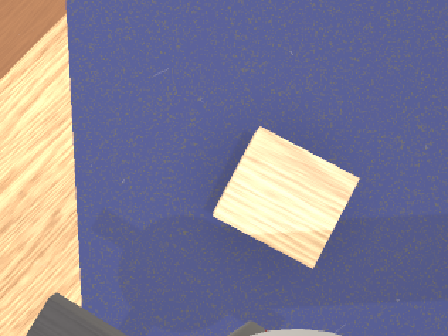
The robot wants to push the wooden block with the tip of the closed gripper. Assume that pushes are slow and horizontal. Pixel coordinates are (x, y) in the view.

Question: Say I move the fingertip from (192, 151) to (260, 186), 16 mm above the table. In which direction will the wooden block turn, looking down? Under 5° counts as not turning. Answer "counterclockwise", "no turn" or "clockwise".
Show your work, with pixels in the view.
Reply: In the view, it goes mostly right.
The center of mass is at (280, 196).
The push's line passes through the center of mass.
Pushing right, through the center of mass, slides it with almost no turn.
Answer: no turn
